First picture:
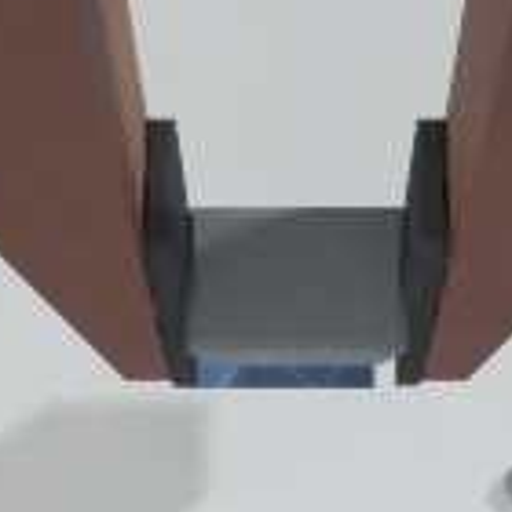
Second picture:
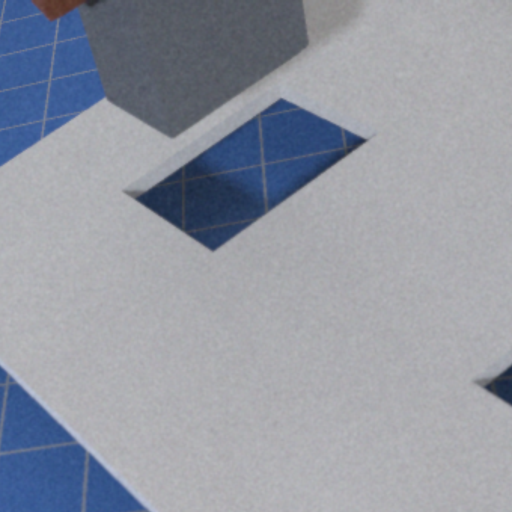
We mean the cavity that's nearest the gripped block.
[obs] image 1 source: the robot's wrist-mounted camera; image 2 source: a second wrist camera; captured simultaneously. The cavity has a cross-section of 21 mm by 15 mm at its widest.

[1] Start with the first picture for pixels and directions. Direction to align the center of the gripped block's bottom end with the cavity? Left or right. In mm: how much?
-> left, 2.0 mm

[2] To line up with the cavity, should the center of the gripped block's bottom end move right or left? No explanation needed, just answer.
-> left

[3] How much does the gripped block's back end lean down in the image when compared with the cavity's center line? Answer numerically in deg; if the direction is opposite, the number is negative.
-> -1

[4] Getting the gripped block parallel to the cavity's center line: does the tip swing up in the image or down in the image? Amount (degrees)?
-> up, 1°

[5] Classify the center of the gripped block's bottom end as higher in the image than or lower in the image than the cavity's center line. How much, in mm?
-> lower, 0.5 mm

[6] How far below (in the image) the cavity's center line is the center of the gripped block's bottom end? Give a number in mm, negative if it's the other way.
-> 0.5

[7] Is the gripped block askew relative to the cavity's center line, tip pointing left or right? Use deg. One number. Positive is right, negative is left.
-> 0
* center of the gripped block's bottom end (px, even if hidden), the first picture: [294, 311]
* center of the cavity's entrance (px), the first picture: [273, 313]
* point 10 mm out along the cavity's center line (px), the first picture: [273, 305]
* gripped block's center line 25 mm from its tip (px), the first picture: [296, 284]
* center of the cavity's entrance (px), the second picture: [248, 161]
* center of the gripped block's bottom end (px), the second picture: [208, 80]
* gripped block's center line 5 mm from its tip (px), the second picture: [196, 30]
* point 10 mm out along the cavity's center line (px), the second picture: [228, 72]
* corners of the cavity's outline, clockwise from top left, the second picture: [121, 190], [278, 82], [380, 131], [213, 252]
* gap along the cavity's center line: 10.1 mm
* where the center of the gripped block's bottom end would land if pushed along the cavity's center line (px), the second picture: [229, 170]
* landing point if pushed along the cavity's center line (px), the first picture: [293, 318]
